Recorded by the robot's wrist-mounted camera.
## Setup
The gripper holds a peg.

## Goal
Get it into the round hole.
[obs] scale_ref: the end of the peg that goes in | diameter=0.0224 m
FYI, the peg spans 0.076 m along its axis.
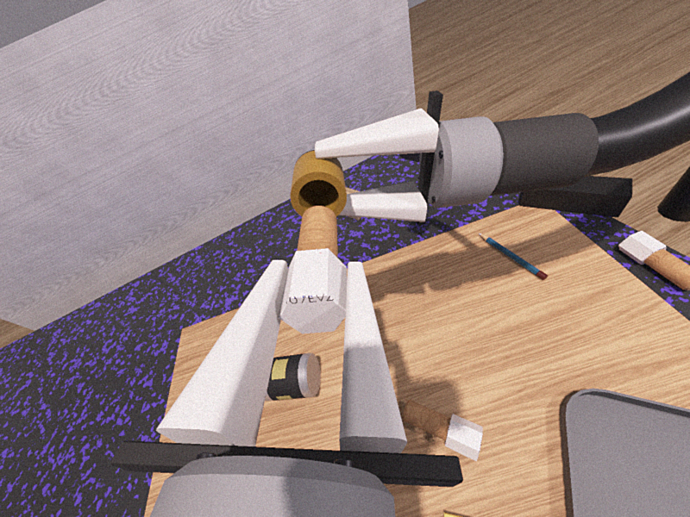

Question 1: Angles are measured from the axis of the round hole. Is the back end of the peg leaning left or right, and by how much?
Left, 3°
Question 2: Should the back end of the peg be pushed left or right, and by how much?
Right, 3°
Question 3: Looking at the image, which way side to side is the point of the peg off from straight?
Right
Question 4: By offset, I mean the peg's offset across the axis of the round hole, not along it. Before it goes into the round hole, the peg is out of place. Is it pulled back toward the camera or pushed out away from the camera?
Pushed out
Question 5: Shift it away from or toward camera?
Toward
